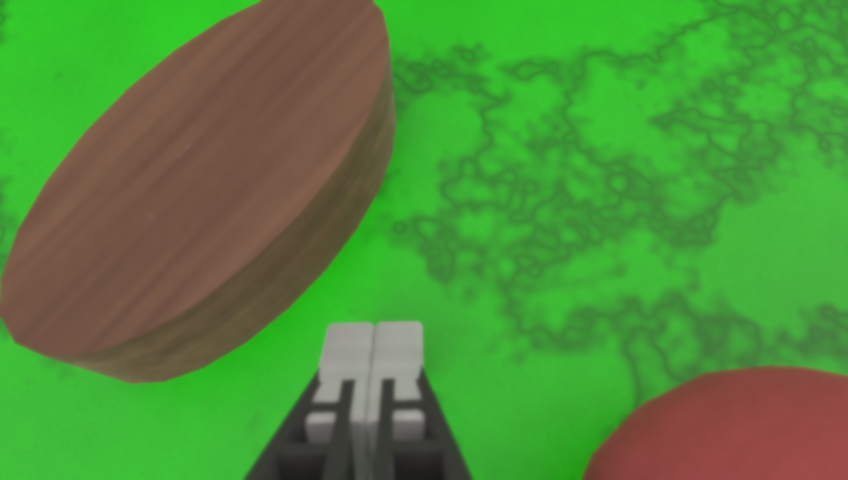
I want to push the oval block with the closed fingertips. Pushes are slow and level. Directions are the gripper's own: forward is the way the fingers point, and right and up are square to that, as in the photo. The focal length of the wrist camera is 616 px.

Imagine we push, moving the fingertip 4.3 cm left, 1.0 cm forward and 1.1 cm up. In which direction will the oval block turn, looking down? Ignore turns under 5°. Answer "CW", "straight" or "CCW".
CW
